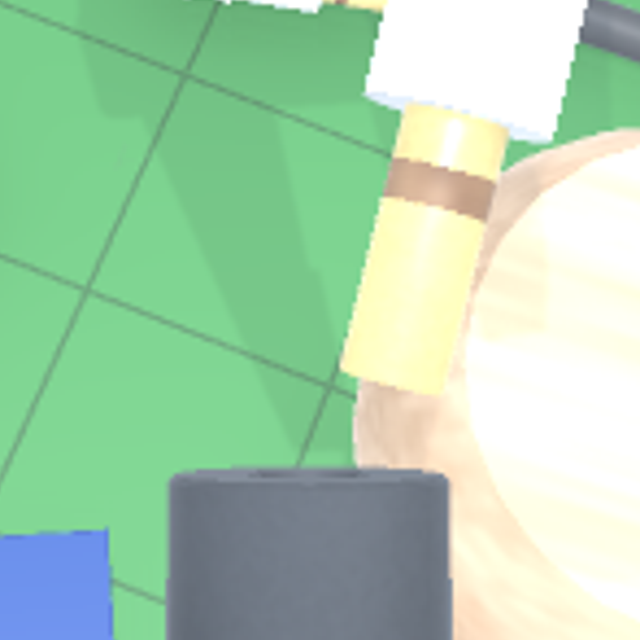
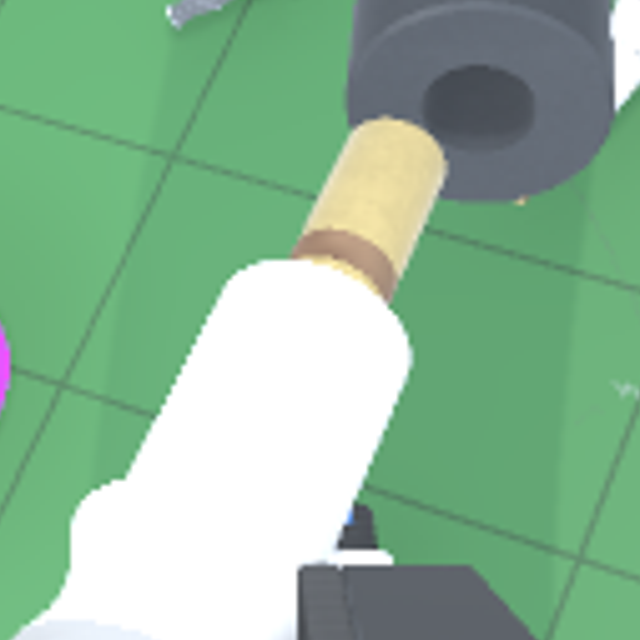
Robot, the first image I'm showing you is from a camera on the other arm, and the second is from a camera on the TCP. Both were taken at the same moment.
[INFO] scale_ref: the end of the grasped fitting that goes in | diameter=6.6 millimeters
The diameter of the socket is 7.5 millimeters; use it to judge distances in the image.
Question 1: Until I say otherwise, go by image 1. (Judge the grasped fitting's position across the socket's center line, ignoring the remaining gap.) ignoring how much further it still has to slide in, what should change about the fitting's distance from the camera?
make it farther

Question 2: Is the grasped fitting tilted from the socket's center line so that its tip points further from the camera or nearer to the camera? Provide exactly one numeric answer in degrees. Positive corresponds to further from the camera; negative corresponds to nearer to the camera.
1

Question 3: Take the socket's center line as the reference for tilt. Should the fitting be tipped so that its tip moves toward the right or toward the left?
Its tip should move toward the right.
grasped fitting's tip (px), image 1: (390, 384)
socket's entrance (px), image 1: (309, 474)
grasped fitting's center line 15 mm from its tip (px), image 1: (451, 143)
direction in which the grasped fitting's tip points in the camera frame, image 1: [-0.25, 0.97, -0.02]
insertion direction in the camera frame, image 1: [0.00, 1.00, -0.05]
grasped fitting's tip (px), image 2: (397, 156)
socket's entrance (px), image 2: (479, 109)
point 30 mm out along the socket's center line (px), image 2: (467, 457)
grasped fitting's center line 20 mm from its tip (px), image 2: (294, 375)
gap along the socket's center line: 5.5 mm
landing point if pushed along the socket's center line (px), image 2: (401, 101)
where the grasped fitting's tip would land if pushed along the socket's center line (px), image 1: (391, 475)

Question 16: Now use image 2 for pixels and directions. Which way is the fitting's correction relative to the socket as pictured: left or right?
Right

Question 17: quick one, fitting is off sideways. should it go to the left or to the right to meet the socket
to the right
